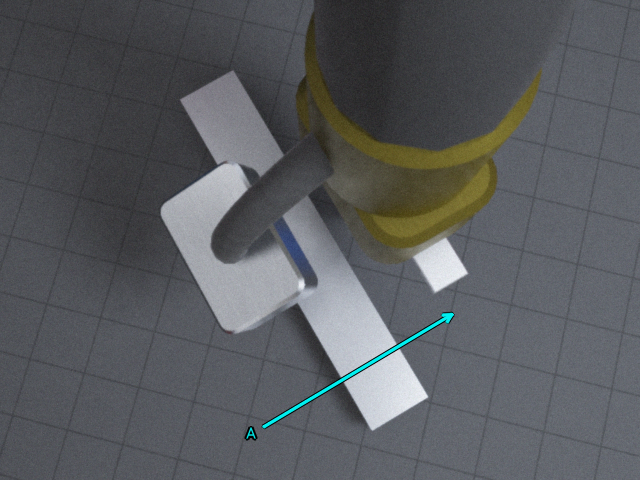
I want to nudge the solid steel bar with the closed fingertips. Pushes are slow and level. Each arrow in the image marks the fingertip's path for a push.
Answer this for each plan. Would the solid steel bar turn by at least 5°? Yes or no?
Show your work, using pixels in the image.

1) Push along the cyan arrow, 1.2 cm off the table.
Center of mass: [300, 246]
Path: [263, 426] to [452, 314]
Looking along the push, its line passes 7.0 cm right of the center of mass.
Pushing on the right turns it counterclockwise.
Answer: Yes
